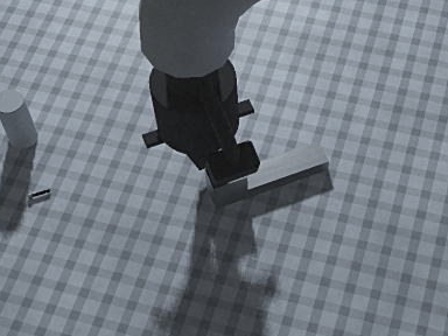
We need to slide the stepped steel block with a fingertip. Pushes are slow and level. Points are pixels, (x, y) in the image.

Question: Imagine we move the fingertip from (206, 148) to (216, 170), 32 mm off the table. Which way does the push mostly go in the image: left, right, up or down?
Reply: down

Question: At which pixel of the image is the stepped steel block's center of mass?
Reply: (255, 175)

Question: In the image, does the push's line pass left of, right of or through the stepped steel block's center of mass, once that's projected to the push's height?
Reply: Left of it

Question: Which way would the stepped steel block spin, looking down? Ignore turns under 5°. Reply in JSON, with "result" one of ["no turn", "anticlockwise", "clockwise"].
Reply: {"result": "anticlockwise"}
